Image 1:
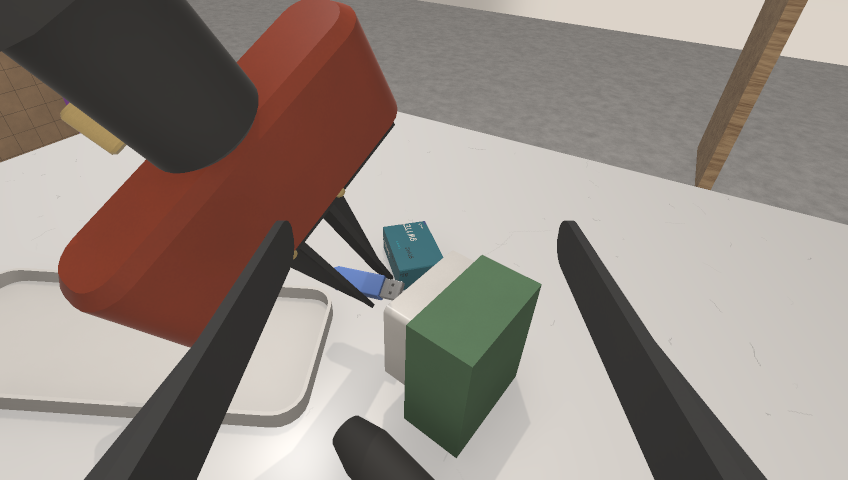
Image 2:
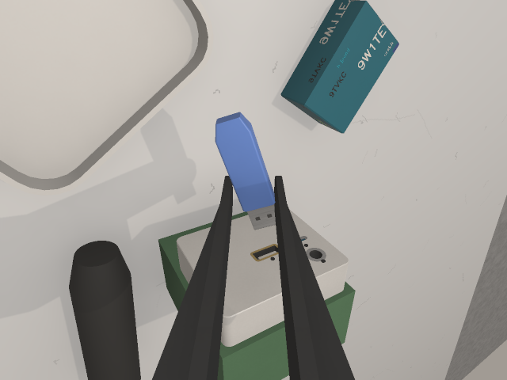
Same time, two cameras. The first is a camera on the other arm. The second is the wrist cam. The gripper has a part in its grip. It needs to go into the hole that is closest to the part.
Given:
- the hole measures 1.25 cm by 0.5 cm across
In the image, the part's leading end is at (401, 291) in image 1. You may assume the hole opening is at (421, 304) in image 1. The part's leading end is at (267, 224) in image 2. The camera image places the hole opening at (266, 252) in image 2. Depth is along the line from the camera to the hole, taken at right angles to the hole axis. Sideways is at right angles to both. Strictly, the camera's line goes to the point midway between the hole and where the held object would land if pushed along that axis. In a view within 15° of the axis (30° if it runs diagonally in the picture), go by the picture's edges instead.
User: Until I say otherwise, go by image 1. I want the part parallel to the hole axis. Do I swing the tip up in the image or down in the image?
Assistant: down

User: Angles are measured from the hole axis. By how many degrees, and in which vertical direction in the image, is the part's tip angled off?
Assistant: 17° up

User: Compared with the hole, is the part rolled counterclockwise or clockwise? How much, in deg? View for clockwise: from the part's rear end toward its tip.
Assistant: 30° clockwise

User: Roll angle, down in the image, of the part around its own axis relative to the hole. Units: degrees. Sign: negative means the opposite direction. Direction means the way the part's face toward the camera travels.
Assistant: +30
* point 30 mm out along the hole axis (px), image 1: (384, 281)
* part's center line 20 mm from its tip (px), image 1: (372, 285)
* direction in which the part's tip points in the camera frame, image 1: [0.93, 0.16, -0.35]
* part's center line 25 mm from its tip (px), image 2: (250, 177)
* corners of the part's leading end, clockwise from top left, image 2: (254, 224), (279, 217), (280, 223), (254, 230)
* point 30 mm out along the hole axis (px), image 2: (267, 198)
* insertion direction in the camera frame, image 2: [0.00, 0.86, 0.51]
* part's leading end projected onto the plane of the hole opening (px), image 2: (266, 252)
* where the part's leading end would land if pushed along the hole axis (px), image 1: (421, 304)

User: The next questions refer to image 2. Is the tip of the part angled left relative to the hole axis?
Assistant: no

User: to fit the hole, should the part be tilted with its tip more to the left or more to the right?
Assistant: left
